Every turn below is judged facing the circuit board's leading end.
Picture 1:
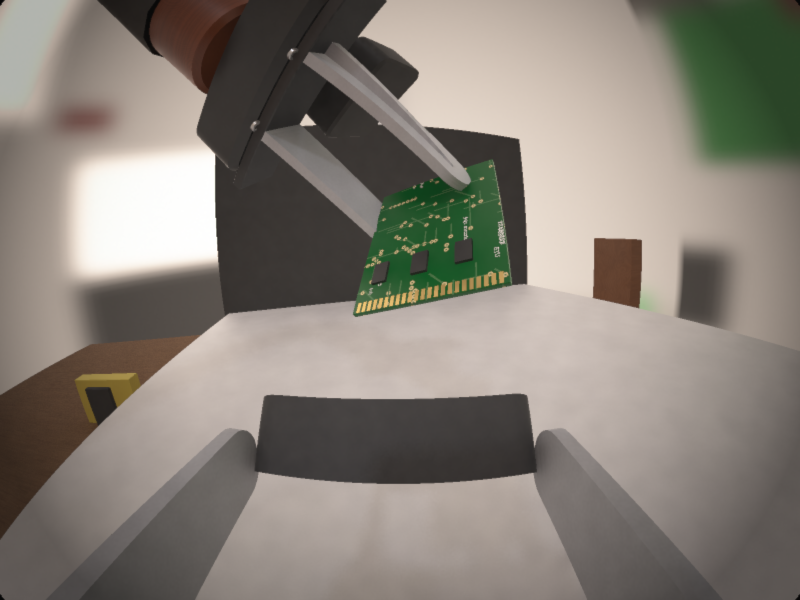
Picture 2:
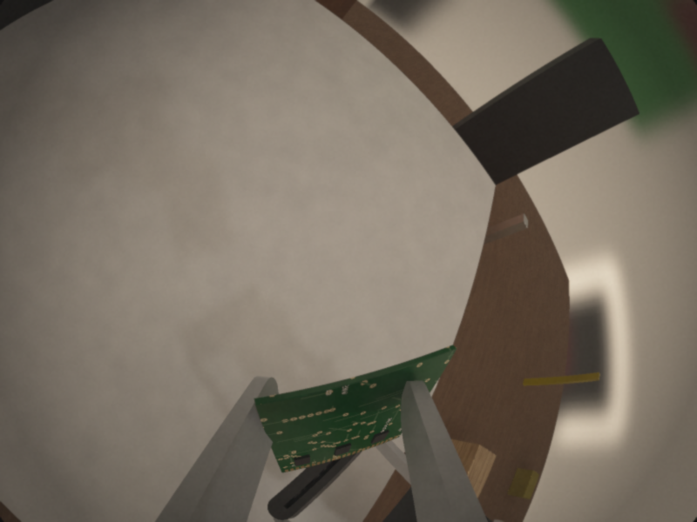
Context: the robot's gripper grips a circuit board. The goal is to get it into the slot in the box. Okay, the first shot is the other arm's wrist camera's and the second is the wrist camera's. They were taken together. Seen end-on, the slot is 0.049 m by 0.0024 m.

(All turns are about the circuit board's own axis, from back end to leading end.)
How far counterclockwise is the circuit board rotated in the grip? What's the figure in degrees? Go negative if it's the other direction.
-23
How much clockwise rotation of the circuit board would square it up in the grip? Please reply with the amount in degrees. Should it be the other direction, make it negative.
-23
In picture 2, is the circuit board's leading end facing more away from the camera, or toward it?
away
